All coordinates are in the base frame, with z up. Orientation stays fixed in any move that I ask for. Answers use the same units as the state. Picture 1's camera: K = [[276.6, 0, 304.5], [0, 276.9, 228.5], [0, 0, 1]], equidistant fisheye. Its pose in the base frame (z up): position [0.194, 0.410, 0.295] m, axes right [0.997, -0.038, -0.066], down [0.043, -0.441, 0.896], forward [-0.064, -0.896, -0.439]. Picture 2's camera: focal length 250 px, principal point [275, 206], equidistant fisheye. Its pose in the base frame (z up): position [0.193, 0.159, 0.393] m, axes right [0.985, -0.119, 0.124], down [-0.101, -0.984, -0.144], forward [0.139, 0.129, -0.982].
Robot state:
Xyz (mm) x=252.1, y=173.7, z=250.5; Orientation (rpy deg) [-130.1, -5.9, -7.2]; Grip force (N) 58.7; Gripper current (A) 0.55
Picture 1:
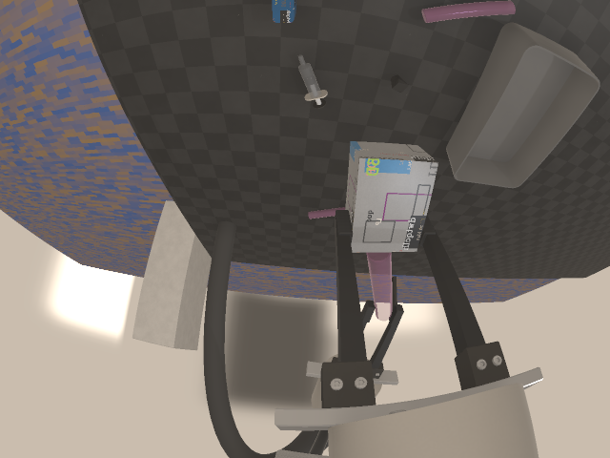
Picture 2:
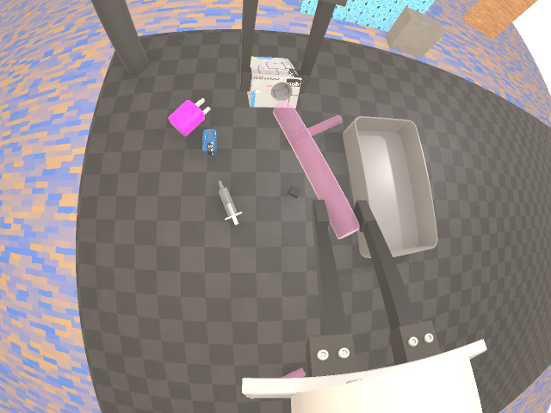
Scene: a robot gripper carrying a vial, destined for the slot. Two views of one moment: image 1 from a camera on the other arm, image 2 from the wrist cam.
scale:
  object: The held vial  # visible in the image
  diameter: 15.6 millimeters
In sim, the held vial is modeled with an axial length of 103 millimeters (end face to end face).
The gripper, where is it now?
x=252.1, y=173.7, z=250.5
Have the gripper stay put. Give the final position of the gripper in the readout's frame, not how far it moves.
x=252.1, y=173.7, z=250.5
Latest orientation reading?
[-130.1, -5.9, -7.2]
